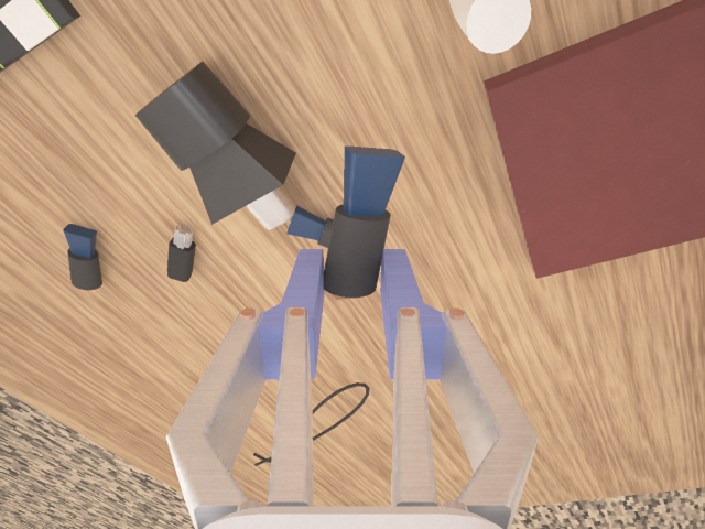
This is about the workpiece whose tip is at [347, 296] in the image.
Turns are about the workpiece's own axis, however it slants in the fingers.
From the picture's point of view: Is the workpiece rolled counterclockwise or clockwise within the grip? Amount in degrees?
Counterclockwise, 20.5°
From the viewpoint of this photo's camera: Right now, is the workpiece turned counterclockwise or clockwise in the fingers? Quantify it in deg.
Counterclockwise, 20.5°
